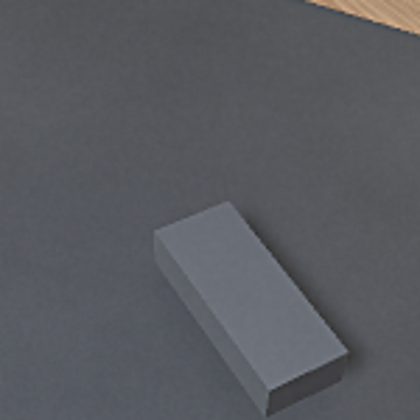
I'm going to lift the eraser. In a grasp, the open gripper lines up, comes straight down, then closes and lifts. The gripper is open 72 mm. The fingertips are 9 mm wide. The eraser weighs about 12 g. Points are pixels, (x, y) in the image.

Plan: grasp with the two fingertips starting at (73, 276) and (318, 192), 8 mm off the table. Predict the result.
It's held firmly, and lifts cleanly.
